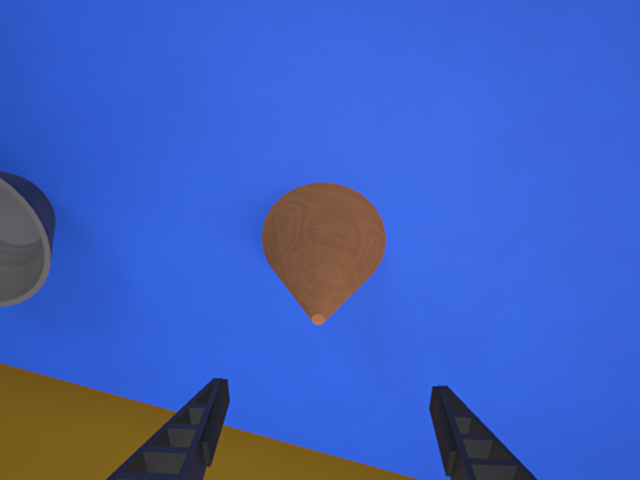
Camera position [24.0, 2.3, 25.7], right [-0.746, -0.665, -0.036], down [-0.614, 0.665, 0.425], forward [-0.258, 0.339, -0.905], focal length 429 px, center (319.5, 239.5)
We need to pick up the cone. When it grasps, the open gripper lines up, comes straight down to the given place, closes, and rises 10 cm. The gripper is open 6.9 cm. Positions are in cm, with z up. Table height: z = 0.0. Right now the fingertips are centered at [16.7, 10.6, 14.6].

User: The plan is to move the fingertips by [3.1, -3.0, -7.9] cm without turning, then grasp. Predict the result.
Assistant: The fingers miss it, and close on air.

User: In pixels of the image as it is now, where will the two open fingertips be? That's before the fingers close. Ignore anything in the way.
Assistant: [251, 195] and [398, 198]

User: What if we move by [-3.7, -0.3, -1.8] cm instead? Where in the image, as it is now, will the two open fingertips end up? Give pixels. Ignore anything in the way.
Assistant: [316, 401] and [489, 407]

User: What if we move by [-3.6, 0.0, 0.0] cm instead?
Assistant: [308, 441] and [498, 448]

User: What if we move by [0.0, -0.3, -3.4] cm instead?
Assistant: [251, 325] and [418, 330]

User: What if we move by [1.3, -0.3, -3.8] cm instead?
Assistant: [229, 301] and [396, 305]

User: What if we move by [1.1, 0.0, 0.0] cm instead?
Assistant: [202, 372] and [407, 379]

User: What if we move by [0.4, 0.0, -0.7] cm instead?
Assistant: [223, 369] and [417, 375]

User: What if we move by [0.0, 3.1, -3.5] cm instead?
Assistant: [205, 369] and [361, 374]

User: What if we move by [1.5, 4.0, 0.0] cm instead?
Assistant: [133, 428] and [320, 434]
